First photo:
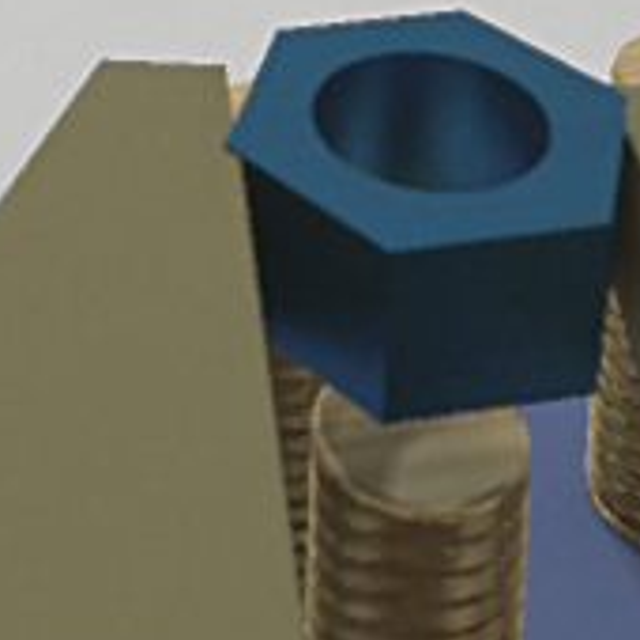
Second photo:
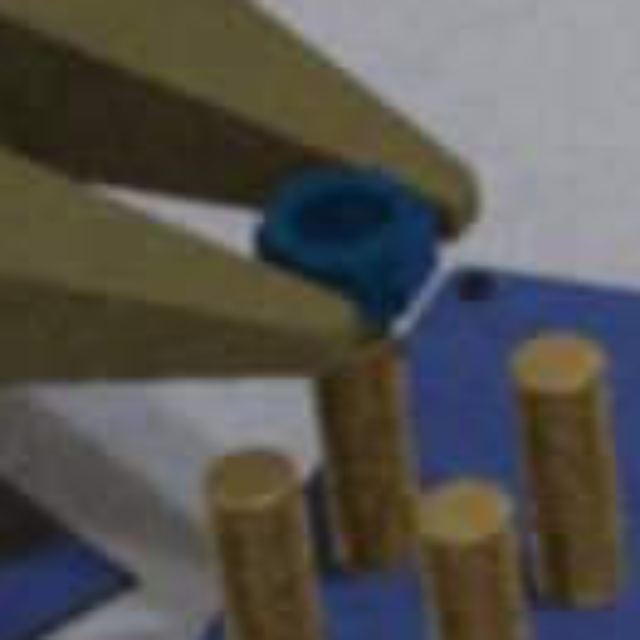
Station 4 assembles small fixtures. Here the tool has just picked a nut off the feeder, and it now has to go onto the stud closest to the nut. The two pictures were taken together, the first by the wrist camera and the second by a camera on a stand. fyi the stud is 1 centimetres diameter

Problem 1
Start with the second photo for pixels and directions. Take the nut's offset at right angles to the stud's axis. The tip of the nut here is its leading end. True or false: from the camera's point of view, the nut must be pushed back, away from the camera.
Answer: True
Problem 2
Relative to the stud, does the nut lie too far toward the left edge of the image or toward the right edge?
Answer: It lies too far toward the right edge.
